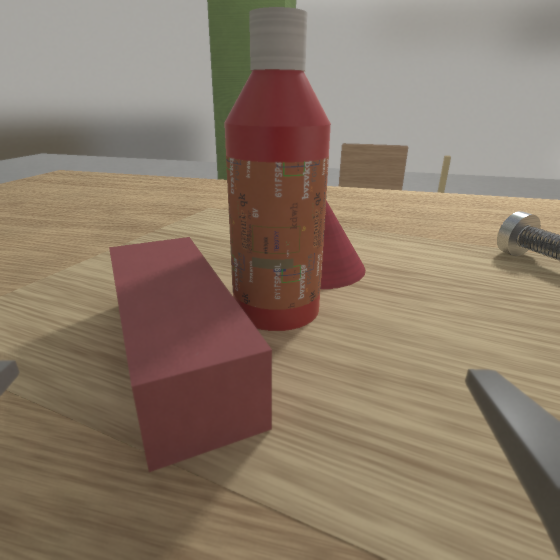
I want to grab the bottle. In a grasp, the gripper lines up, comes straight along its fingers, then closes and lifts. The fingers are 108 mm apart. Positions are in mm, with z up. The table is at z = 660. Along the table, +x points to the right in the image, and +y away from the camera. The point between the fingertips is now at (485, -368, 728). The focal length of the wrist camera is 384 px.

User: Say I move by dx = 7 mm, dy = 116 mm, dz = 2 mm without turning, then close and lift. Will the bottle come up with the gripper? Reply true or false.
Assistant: false

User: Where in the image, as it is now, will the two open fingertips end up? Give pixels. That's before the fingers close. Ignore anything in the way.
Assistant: (170, 218) and (382, 221)

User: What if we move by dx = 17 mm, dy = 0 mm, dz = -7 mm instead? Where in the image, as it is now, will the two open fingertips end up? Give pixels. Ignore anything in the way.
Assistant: (92, 390) and (526, 399)
